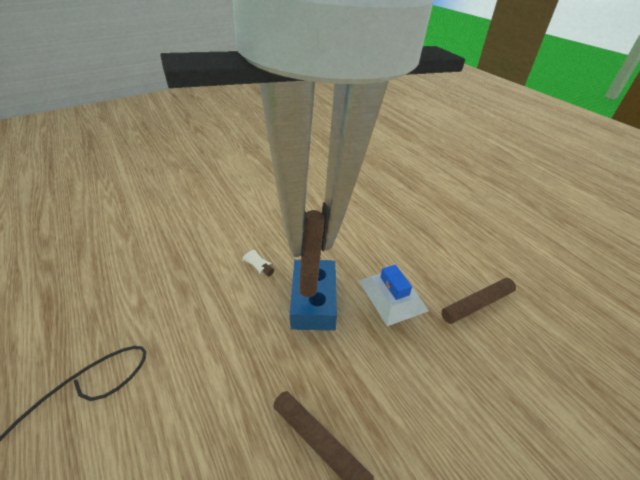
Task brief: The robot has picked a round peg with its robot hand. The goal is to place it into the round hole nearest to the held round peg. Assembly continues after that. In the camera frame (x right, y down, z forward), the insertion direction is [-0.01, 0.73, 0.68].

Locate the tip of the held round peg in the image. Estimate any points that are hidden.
[307, 291]
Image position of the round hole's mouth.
[317, 299]
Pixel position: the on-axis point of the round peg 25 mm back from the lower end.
[309, 266]
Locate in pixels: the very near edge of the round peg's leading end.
[307, 296]
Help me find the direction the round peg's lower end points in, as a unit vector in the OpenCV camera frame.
[-0.07, 0.76, 0.65]
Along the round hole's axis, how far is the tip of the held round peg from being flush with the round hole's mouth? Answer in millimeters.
10 mm
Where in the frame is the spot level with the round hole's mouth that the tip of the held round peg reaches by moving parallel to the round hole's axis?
[307, 300]
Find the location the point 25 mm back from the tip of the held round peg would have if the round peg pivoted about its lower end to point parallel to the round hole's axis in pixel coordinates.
[307, 267]
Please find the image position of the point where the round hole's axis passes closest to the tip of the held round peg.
[317, 290]
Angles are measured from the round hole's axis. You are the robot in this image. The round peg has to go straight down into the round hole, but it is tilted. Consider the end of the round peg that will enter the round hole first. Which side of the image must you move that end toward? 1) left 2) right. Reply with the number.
2
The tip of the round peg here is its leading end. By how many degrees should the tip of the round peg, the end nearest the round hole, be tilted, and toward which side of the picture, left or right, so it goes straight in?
4° to the right
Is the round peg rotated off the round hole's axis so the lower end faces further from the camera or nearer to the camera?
Nearer
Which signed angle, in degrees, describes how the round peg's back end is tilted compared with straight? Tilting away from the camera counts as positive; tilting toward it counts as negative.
+2°
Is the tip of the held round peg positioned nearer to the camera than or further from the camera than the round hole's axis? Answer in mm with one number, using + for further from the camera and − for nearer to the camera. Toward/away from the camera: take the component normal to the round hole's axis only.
-1
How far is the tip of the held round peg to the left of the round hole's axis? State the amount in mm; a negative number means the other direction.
7
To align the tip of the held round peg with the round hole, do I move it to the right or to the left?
Right
